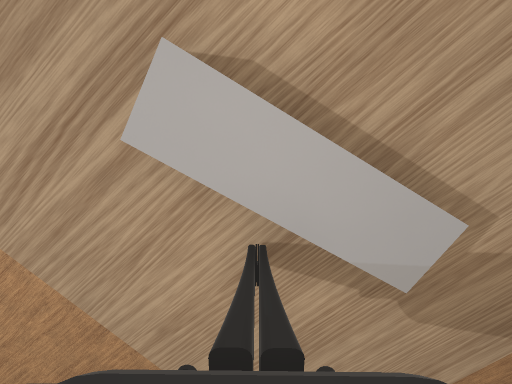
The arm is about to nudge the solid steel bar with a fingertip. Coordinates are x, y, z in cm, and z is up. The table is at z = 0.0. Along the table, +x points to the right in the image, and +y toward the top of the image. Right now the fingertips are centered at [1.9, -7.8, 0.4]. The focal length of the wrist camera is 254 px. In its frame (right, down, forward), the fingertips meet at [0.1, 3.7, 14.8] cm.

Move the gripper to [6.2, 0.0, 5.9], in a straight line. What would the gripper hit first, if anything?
The solid steel bar

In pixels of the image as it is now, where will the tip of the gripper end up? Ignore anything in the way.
[408, 120]

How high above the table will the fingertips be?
5.9 cm

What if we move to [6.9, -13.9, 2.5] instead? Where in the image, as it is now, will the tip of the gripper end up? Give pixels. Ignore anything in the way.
[343, 367]

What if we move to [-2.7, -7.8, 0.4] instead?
[177, 254]
